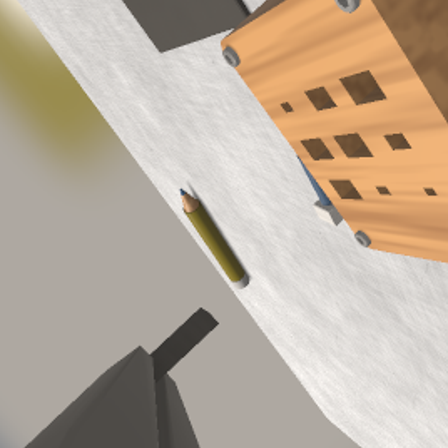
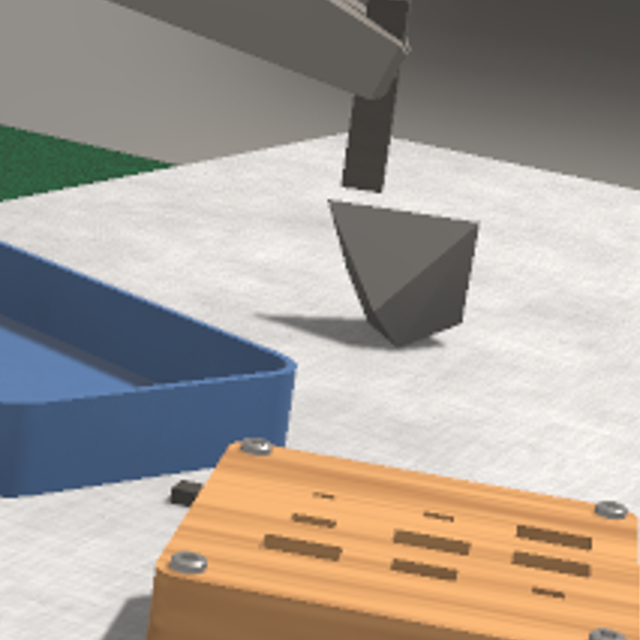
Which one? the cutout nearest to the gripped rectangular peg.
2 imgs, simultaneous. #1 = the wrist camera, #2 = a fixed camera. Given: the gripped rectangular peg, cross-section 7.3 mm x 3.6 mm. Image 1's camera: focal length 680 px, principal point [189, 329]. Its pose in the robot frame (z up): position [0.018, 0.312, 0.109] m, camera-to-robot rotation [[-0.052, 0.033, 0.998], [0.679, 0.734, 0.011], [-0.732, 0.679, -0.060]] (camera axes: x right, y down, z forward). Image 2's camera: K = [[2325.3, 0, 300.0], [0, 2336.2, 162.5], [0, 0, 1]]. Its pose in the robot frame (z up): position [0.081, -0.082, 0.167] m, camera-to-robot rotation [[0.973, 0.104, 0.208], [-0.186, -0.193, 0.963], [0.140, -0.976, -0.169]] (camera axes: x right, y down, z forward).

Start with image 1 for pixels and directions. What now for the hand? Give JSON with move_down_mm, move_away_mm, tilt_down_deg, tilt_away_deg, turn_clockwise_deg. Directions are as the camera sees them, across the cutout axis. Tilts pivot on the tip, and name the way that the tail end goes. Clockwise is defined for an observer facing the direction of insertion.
{"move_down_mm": 0.1, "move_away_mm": 0.1, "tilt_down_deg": 0, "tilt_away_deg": 0, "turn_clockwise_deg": 0}
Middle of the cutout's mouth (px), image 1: [397, 141]
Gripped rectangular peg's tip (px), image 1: [209, 315]
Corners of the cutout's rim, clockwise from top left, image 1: [383, 135], [402, 133], [412, 148], [392, 150]
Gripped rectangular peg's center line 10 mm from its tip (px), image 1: [178, 344]
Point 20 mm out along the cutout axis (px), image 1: [337, 197]
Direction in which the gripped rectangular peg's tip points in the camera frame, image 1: [0.73, -0.68, 0.06]
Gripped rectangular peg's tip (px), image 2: [361, 188]
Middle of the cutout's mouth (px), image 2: [313, 520]
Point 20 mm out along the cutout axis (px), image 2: [328, 415]
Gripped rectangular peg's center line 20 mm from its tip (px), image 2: [378, 77]
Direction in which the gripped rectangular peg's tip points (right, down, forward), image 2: [-0.14, 0.98, 0.16]
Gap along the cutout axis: 62 mm
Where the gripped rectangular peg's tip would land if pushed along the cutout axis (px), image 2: [312, 521]
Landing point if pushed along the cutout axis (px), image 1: [397, 141]
